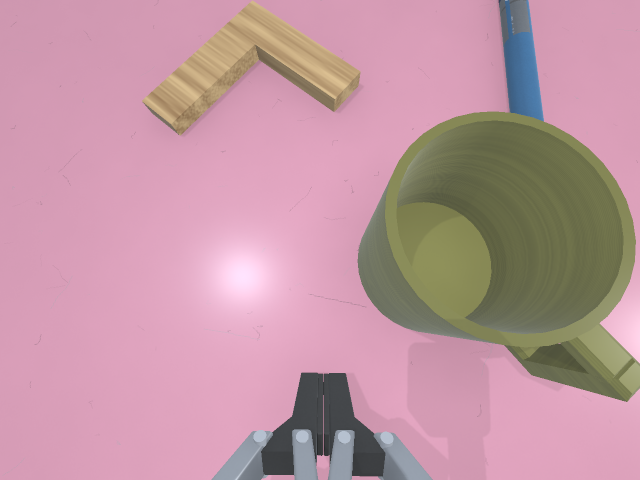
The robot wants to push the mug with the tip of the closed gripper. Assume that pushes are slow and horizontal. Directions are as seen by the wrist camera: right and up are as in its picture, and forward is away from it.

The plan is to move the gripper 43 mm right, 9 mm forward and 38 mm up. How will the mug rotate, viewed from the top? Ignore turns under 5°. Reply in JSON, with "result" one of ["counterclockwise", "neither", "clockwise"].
{"result": "neither"}
